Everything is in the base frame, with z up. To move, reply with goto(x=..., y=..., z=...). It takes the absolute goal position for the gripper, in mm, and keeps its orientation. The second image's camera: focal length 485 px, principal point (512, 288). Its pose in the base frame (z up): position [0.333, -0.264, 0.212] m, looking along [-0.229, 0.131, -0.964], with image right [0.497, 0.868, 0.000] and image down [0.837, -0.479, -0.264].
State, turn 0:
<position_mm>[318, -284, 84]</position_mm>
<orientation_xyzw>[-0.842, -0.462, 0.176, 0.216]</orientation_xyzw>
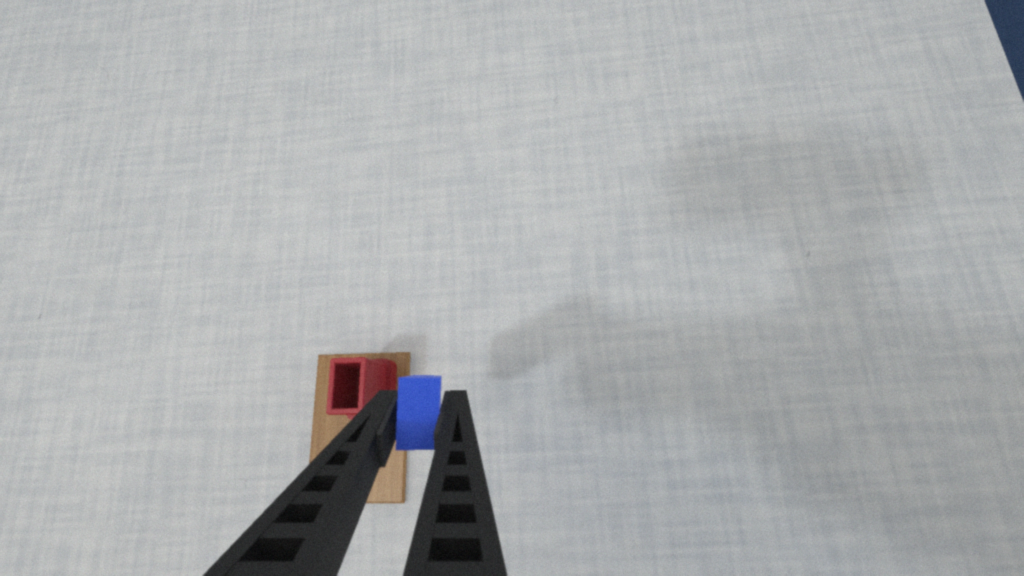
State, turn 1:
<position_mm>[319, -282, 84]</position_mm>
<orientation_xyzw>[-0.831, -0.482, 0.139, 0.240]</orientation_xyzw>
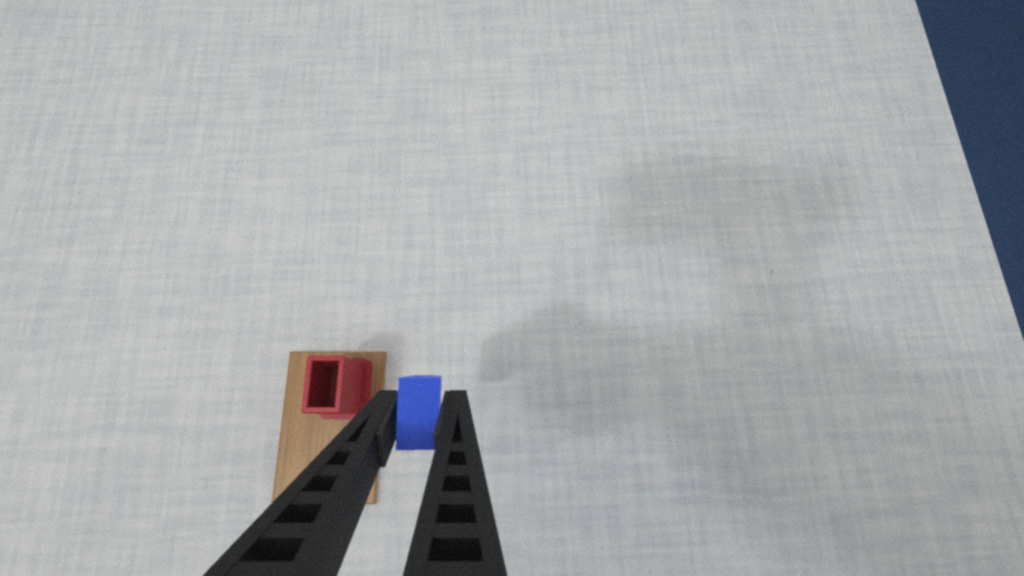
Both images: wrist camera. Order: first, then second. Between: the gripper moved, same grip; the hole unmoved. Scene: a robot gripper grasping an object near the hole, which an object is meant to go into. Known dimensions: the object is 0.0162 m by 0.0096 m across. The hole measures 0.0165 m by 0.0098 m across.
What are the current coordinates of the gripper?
[319, -282, 84]
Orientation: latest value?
[-0.831, -0.482, 0.139, 0.240]
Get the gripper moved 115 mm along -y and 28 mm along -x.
goto(x=291, y=-397, z=84)
